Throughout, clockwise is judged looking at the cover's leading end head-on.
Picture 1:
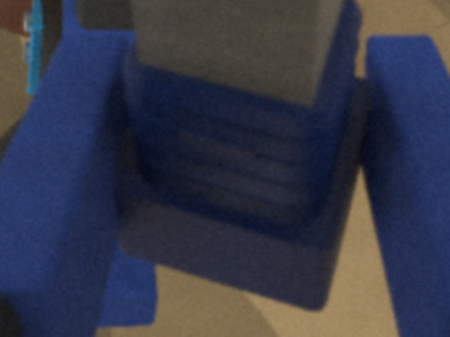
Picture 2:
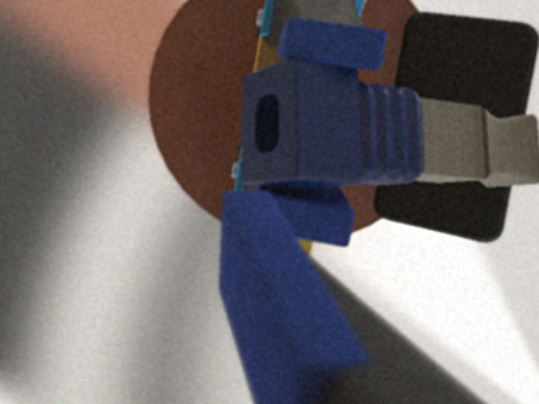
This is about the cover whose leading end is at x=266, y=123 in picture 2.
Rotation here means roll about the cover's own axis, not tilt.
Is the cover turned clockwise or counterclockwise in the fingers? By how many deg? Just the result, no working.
17 degrees counterclockwise
